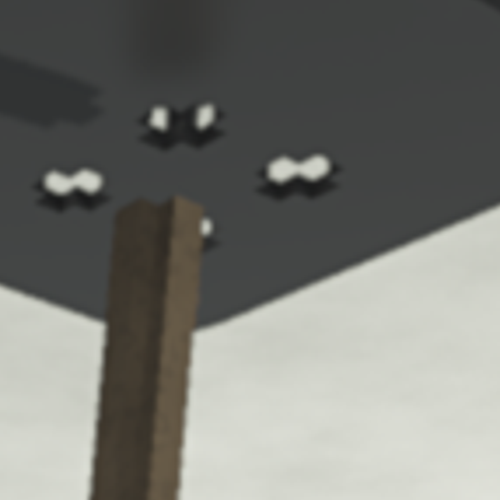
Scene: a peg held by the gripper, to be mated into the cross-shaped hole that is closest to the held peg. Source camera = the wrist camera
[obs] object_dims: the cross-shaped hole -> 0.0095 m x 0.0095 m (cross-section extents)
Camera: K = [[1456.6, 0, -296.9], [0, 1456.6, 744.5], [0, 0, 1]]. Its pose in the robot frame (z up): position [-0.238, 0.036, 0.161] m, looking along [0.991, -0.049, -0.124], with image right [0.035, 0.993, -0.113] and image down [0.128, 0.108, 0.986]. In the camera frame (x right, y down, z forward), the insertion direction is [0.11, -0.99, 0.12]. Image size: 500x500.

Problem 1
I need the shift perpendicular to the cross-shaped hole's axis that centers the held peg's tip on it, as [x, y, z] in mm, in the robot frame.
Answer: [-2.1, 1.1, 0.0]
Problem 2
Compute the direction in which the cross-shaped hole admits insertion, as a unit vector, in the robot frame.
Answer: [0.00, 0.00, -1.00]
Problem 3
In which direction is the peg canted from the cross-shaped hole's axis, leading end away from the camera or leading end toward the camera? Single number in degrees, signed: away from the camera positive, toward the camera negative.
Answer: 0.3
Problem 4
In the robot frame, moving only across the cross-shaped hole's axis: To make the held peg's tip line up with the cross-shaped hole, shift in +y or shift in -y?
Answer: +y
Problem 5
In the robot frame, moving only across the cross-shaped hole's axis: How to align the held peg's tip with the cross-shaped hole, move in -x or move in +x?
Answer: -x
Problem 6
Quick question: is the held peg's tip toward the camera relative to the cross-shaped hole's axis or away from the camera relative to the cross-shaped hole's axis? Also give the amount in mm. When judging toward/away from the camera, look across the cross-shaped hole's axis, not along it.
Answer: away, 1.8 mm
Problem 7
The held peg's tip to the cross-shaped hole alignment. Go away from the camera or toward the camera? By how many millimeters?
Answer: toward, 1.8 mm
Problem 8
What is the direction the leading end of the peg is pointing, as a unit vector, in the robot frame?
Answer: [0.00, 0.01, -1.00]
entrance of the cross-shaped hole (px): [181, 127]
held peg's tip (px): [159, 217]
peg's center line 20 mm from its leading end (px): [143, 389]
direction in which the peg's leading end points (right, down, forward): [0.12, -0.98, 0.13]
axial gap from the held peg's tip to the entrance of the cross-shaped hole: 9.6 mm
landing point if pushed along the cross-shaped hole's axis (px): [165, 136]
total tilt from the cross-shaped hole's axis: 0.6°
